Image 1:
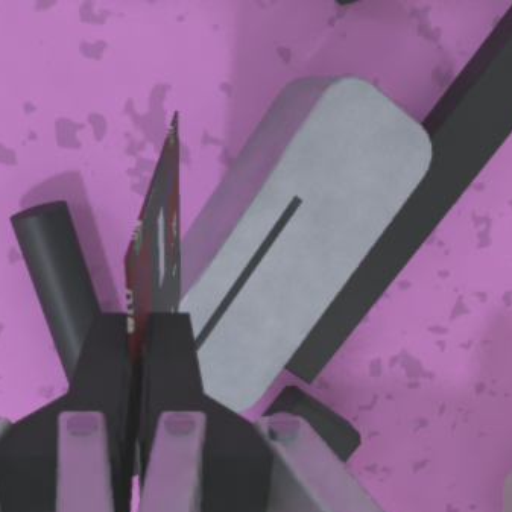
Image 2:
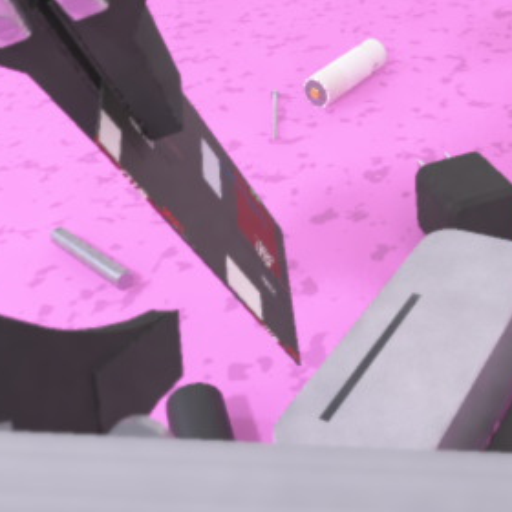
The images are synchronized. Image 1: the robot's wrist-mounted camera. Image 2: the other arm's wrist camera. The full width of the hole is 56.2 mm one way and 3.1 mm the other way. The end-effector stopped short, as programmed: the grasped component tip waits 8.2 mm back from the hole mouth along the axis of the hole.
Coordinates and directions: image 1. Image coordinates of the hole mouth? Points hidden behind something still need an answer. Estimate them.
(245, 275)

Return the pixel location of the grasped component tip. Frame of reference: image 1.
(178, 210)

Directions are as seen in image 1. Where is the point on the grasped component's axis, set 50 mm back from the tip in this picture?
(158, 298)

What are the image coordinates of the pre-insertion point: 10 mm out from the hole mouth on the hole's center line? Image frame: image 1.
(254, 284)

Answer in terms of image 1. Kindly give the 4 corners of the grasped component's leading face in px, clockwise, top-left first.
(175, 116), (178, 116), (181, 291), (178, 291)

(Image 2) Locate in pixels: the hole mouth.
(374, 351)

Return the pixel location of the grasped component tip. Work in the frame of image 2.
(290, 293)

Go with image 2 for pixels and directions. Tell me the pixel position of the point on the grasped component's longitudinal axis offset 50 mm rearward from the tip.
(200, 180)

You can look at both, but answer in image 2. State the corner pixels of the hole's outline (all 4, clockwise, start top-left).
(412, 292), (421, 295), (328, 422), (318, 418)

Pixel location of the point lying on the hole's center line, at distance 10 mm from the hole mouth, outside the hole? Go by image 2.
(371, 325)

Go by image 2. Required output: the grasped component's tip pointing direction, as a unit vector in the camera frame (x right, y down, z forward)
[0.33, 0.51, 0.79]

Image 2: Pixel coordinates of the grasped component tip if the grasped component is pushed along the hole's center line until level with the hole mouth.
(294, 313)

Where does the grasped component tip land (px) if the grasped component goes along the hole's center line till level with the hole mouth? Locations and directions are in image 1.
(172, 205)

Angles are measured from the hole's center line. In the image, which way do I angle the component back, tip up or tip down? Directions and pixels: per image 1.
Tip down

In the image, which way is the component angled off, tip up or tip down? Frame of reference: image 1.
Tip up

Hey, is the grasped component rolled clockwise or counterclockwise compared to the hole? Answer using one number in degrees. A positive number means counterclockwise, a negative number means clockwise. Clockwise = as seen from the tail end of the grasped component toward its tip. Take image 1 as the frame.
36

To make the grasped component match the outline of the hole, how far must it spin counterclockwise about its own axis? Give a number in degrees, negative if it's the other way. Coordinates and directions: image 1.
-36

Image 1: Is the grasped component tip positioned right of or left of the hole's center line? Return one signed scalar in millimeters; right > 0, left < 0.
-23

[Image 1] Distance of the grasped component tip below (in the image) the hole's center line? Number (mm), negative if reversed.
-22

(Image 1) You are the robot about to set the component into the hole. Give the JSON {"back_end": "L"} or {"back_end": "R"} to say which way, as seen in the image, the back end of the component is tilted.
{"back_end": "L"}

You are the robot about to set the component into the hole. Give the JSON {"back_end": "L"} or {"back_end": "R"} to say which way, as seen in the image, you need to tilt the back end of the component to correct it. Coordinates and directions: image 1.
{"back_end": "R"}
